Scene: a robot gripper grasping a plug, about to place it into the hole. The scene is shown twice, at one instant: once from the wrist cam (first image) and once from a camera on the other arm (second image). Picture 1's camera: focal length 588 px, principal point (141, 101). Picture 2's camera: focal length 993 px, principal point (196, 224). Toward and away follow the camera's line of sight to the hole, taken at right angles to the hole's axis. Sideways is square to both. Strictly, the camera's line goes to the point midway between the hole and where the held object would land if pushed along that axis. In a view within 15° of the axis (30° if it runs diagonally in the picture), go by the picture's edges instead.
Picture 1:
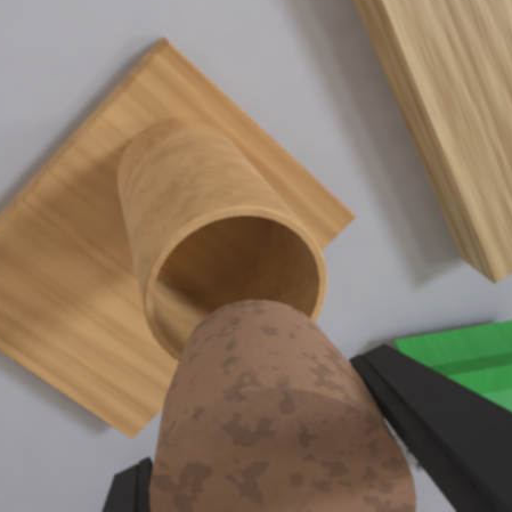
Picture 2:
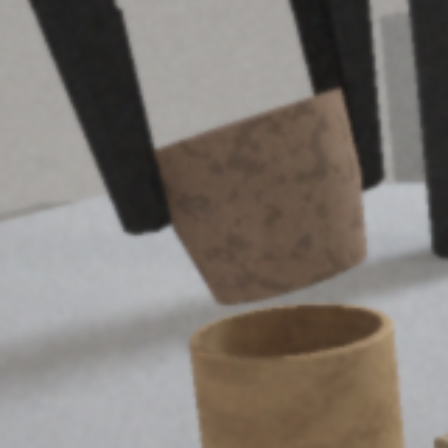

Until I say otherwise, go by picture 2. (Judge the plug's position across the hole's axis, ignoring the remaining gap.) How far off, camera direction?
6.5 mm too close to the camera.
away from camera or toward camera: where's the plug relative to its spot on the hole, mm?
toward camera, 6.5 mm
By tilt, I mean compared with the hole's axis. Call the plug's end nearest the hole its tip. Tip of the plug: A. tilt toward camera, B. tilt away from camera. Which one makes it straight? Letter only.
B
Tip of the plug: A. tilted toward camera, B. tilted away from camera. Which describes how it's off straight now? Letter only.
A
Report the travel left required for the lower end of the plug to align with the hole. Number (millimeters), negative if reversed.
+1.1
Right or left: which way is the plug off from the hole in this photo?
It's off to the right.
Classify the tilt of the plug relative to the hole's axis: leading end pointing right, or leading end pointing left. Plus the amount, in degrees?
Right, 12 degrees
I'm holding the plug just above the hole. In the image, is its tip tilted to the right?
Yes
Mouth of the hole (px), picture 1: (237, 294)
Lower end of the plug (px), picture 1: (257, 368)
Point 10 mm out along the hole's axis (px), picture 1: (256, 332)
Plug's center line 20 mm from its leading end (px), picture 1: (276, 478)
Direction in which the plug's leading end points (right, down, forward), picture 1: [0.08, -0.21, 0.97]
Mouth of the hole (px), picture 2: (289, 328)
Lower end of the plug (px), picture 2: (291, 276)
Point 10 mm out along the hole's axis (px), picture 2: (282, 264)
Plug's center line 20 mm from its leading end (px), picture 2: (247, 144)
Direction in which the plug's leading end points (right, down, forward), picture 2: [0.32, 0.94, 0.10]
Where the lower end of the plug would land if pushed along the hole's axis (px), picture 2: (297, 340)
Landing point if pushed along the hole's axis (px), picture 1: (239, 329)
